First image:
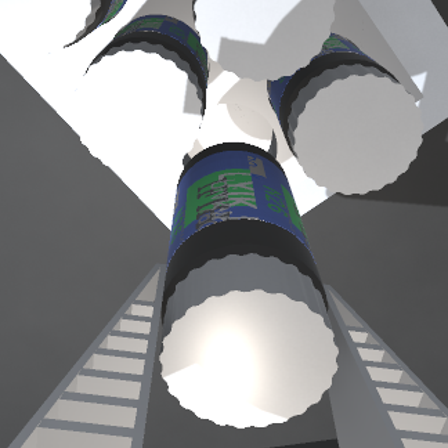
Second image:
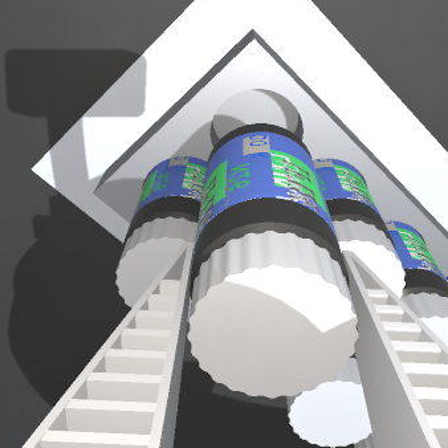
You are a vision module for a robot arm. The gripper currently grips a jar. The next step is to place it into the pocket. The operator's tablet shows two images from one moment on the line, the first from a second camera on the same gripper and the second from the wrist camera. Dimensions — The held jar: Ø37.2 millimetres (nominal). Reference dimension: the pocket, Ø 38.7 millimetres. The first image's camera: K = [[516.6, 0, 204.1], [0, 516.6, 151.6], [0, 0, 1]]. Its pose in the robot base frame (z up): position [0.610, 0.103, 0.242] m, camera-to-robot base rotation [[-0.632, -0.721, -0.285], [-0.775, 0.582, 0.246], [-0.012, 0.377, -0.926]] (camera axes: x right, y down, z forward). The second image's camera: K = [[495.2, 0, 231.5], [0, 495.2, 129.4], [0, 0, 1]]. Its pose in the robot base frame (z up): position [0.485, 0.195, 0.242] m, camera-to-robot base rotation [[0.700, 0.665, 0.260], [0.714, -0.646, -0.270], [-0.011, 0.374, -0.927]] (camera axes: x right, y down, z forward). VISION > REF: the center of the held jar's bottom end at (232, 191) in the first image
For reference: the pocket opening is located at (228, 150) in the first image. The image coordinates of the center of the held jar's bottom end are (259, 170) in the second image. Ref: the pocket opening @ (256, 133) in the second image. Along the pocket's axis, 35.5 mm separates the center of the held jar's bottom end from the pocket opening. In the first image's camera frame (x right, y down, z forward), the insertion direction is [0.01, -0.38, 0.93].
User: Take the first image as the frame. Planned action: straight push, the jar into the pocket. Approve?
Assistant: Yes. It's lined up and straight, so guide it straight in.
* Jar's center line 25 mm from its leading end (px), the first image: (236, 230)
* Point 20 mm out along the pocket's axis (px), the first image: (230, 171)
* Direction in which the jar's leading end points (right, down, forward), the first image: [0.01, -0.38, 0.93]
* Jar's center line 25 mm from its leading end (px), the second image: (262, 208)
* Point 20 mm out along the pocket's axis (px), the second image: (258, 153)
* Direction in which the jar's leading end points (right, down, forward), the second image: [0.02, -0.37, 0.93]
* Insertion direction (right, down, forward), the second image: [0.01, -0.37, 0.93]
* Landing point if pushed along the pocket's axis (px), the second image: (256, 132)
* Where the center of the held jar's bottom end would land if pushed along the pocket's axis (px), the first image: (229, 151)
